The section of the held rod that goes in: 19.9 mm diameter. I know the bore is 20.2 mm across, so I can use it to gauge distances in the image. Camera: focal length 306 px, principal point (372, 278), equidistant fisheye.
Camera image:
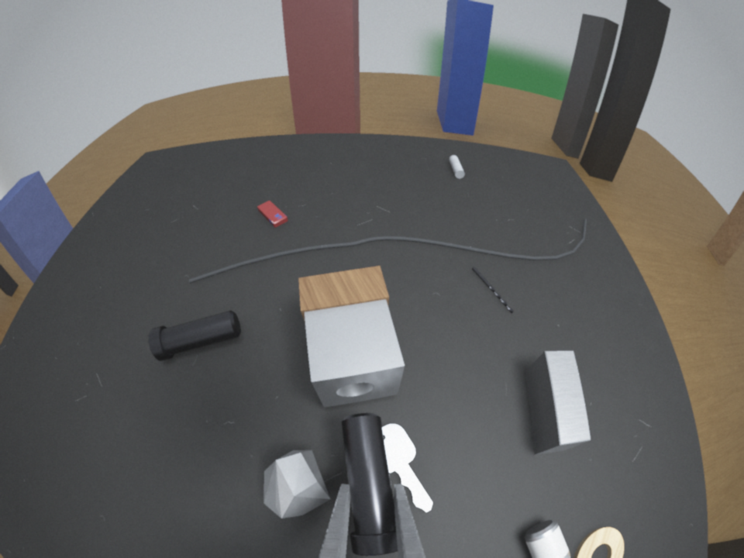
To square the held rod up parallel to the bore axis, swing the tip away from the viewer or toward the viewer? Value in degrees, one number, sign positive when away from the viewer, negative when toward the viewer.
2
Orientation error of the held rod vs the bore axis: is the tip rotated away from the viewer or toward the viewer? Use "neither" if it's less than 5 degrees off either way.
neither
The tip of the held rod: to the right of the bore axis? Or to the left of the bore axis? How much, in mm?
0.0 mm
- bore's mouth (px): (355, 390)
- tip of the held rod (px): (360, 416)
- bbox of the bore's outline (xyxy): [336, 382, 374, 396]
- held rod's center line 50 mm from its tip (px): (374, 513)
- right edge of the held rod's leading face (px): (376, 414)
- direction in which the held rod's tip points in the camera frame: [-0.13, -0.78, 0.61]
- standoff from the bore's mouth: 14.9 mm
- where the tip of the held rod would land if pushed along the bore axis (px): (355, 390)
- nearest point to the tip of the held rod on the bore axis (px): (360, 416)
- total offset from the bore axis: 0.0 mm
